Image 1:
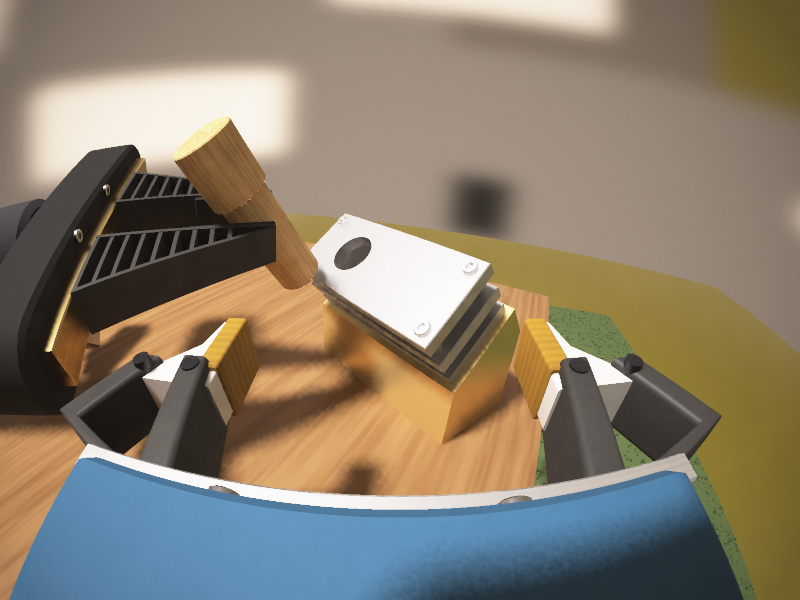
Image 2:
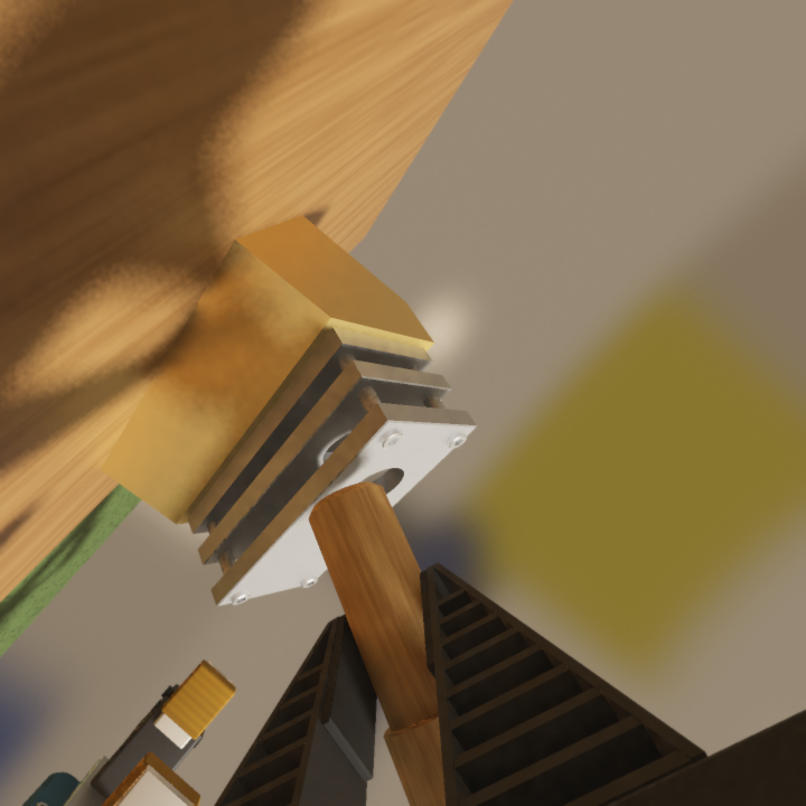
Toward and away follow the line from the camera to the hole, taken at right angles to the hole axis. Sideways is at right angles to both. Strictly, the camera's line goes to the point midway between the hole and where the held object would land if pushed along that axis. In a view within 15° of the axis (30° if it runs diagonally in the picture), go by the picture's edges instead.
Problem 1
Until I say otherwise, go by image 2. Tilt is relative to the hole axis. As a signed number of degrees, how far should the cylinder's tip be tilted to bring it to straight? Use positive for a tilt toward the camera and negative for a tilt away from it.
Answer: -7.9°
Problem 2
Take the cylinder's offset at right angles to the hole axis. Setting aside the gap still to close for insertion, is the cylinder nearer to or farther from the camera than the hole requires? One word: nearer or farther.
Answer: nearer
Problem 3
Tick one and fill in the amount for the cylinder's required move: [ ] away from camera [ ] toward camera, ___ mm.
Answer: Away from camera, 23.7 mm
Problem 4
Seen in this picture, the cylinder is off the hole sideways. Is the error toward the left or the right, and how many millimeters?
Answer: Toward the left, 8.5 mm
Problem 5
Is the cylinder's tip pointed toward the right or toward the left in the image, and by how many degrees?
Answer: Toward the right, 3.7°
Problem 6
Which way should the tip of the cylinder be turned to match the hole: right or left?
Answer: Left
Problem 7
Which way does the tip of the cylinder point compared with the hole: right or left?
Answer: Right
